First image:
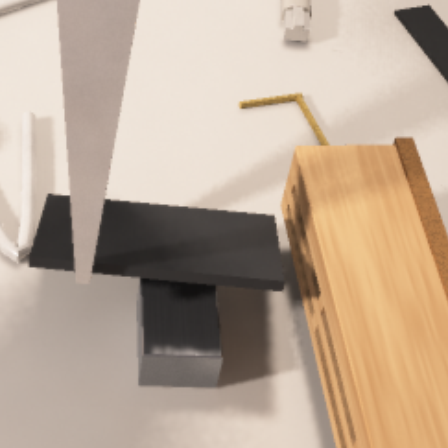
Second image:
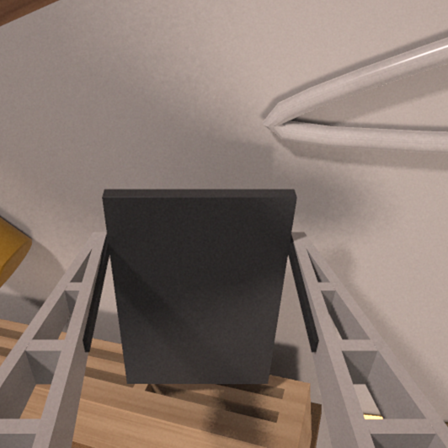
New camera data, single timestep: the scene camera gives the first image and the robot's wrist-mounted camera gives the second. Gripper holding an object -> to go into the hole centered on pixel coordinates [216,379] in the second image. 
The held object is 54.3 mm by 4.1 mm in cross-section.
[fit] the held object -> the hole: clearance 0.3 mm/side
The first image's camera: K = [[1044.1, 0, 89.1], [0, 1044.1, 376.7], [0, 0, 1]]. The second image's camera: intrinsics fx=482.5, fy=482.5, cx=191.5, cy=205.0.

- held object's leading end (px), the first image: (278, 251)
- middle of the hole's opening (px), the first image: (299, 259)
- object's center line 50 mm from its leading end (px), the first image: (141, 238)
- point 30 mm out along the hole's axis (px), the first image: (220, 260)
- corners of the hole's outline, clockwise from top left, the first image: (288, 202), (314, 311), (311, 320), (286, 211)
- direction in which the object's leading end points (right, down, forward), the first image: [0.99, 0.10, -0.04]
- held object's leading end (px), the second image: (197, 379)
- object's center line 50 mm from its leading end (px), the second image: (198, 288)
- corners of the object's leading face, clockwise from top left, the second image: (128, 374), (266, 374), (267, 384), (126, 384)
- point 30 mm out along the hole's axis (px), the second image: (207, 329)
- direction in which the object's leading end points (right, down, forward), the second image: [0.00, 0.81, 0.59]
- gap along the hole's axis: 10.2 mm
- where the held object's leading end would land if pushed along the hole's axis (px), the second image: (201, 395)
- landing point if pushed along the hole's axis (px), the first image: (306, 250)
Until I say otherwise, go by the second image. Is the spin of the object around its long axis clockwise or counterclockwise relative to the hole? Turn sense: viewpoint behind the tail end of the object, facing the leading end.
counterclockwise
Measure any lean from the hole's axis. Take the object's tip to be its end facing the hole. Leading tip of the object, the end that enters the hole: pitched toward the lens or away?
Away
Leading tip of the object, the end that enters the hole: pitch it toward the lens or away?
Toward the lens
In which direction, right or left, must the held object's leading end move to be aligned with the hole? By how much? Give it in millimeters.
right, 7.6 mm
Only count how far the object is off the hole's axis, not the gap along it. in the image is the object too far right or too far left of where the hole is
too far left
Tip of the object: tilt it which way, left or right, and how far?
8° to the right
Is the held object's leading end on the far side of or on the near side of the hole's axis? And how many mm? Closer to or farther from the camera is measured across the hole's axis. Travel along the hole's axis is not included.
near side, 5.7 mm
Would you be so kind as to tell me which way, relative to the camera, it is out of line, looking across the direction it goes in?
Toward the camera
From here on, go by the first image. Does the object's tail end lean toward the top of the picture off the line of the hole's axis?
yes
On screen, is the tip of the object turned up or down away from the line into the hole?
down
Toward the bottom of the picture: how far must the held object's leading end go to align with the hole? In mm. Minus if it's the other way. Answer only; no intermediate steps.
3.0
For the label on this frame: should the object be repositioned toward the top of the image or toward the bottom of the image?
Bottom
